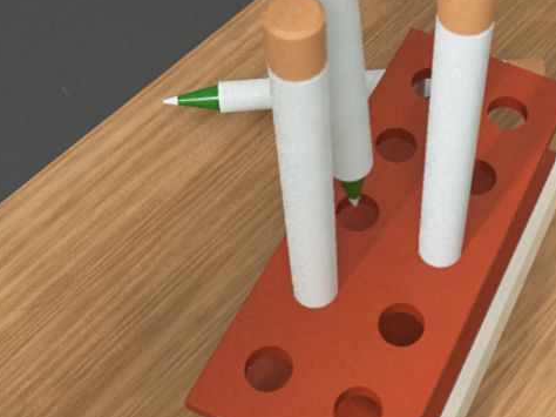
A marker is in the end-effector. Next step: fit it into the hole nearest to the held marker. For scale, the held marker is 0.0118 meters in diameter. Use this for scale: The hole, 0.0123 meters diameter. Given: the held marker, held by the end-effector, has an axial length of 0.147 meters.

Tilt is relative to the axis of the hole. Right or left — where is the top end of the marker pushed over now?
It is pushed over to the left.
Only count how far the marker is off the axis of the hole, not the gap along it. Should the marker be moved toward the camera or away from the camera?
away from the camera
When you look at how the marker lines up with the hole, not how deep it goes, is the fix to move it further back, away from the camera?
Yes
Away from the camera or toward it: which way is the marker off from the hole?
toward
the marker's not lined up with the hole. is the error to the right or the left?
to the left
